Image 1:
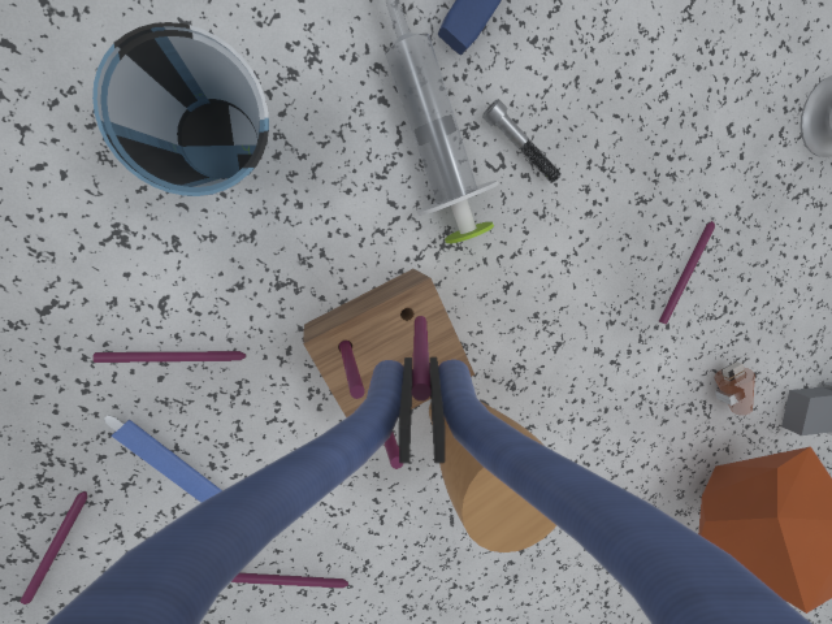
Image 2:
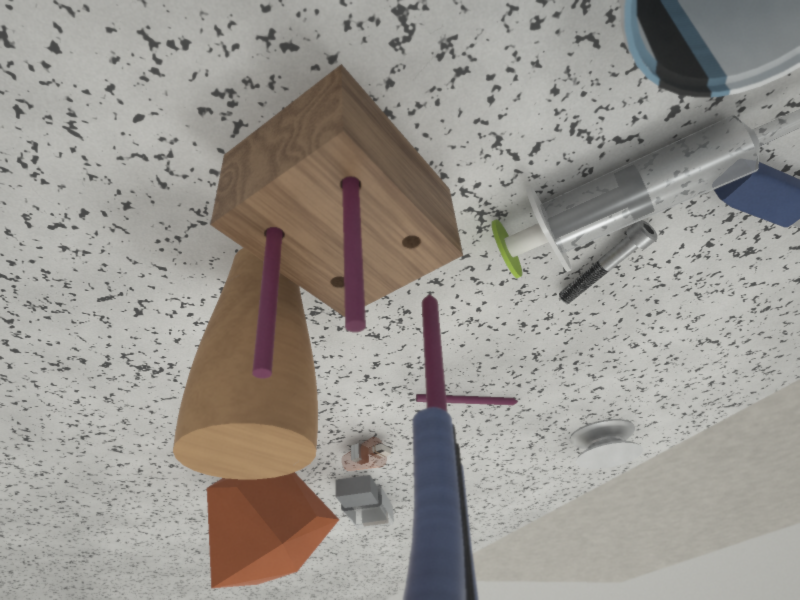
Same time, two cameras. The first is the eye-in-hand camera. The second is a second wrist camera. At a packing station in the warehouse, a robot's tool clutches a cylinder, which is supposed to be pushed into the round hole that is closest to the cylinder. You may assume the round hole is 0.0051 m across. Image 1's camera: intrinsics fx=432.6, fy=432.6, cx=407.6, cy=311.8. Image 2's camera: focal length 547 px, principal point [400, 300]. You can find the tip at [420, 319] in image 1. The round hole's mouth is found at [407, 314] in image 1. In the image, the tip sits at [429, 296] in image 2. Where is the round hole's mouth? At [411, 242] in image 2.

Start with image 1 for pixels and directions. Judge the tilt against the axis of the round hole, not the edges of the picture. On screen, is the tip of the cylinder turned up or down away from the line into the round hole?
up
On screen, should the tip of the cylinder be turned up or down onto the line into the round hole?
down
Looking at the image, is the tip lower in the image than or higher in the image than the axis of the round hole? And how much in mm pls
higher, 2.8 mm
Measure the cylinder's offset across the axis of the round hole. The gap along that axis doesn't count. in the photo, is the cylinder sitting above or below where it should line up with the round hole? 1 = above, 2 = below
1
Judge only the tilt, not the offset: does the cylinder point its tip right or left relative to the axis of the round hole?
right
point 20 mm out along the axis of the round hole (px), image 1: [420, 327]
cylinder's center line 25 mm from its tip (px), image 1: [420, 344]
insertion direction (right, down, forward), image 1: [-0.22, -0.22, 0.95]
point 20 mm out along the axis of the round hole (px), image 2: [418, 299]
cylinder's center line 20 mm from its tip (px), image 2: [433, 351]
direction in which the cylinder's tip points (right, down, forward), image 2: [0.00, -0.62, 0.78]
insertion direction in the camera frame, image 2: [-0.08, -0.78, 0.62]
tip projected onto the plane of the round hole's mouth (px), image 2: [421, 241]
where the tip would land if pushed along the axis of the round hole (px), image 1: [407, 307]
